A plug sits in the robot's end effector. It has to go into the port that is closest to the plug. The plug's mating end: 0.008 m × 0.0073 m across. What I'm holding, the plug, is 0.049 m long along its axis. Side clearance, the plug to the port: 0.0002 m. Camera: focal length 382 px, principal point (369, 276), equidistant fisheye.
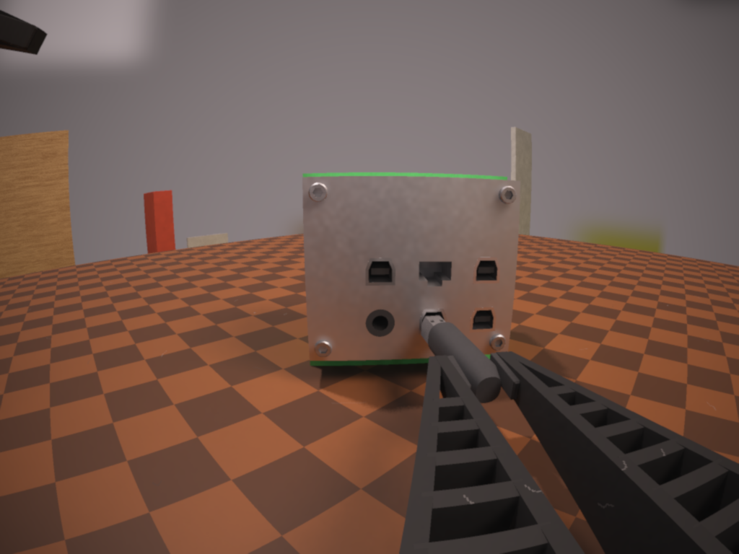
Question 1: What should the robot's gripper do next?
Swing the plug's rear end 7° to the left, pivoting on its tip. Shift the plug 0.8 mm to the right and 1.0 mm toward the top of the picture. Then push it straight in.
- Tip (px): (431, 324)
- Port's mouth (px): (433, 321)
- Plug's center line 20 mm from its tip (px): (450, 346)
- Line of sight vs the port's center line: 23°
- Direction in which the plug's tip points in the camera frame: [-0.16, -0.24, 0.96]
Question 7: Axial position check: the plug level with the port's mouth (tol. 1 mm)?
Yes
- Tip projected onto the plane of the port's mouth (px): (431, 324)
